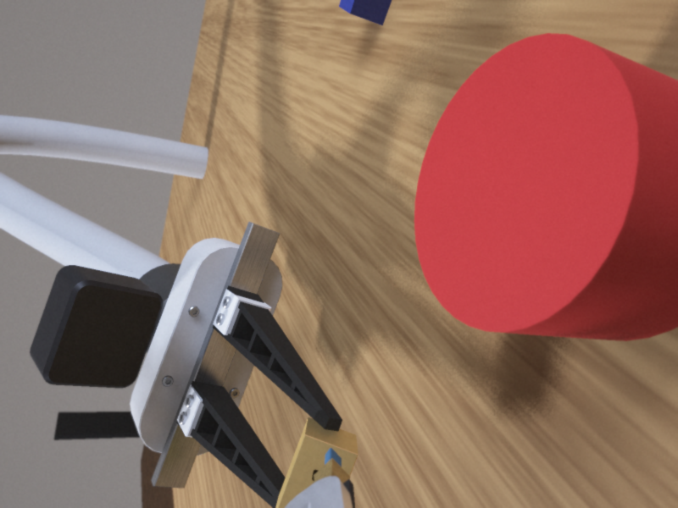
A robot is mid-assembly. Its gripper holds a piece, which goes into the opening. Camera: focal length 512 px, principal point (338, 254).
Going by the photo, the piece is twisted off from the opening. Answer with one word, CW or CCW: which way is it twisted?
CW
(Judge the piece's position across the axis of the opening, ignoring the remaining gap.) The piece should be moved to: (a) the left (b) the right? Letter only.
a
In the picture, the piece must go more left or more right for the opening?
More left
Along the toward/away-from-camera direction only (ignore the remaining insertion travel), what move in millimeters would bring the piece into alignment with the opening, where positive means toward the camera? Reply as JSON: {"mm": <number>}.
{"mm": -9.4}
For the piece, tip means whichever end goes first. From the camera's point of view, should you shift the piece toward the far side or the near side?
The far side
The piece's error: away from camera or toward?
Toward the camera.
